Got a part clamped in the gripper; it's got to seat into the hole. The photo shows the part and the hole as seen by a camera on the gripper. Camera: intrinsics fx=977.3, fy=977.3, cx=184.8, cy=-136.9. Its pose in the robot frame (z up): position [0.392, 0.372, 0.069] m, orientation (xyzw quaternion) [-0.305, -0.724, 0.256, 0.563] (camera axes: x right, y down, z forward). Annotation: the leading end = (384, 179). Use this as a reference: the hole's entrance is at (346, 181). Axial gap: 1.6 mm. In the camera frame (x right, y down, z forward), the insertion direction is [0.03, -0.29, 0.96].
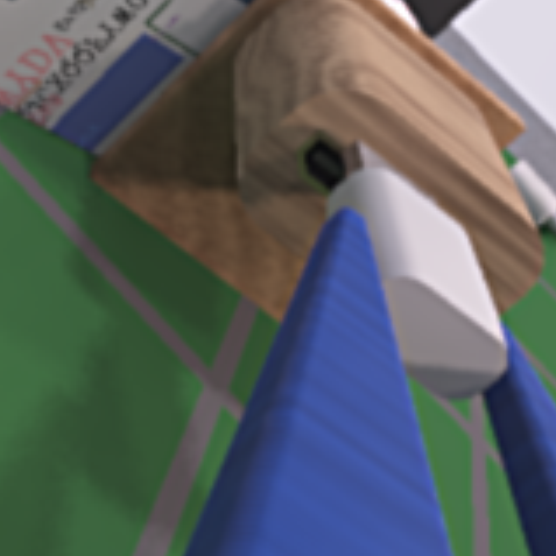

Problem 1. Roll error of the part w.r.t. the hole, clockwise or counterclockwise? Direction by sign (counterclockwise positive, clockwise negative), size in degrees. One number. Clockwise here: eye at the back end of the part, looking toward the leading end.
1
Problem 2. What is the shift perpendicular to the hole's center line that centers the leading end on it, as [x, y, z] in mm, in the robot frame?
[0.5, -2.4, -4.2]
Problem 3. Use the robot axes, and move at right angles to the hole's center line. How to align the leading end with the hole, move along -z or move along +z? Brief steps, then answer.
Move right ≈ -4.9 mm, along [-0.11, 0.54, 0.83]
Move farther from the camera ≈ 0.3 mm, along [-0.17, 0.81, -0.56]
z: -4.9 × 0.83 + 0.3 × -0.56 = -4.2 mm
Final answer: -z
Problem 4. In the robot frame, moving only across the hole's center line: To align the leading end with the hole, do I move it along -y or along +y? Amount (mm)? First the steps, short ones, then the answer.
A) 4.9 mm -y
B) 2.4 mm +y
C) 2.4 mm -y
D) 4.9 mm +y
Move right ≈ -4.9 mm, along [-0.11, 0.54, 0.83]
Move farther from the camera ≈ 0.3 mm, along [-0.17, 0.81, -0.56]
y: -4.9 × 0.54 + 0.3 × 0.81 = -2.4 mm
Final answer: C
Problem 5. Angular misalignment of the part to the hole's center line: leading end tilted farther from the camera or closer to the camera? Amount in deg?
0 degrees
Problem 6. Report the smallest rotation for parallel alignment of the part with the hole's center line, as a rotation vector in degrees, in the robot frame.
[0, 0, 0]
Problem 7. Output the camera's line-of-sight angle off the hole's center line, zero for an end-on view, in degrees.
35
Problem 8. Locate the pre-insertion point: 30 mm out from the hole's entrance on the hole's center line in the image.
(383, 354)
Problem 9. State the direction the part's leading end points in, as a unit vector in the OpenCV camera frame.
[0.03, -0.29, 0.96]
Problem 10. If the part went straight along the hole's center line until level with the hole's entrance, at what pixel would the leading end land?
(382, 172)
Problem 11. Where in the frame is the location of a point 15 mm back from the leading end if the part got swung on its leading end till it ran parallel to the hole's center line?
(405, 256)
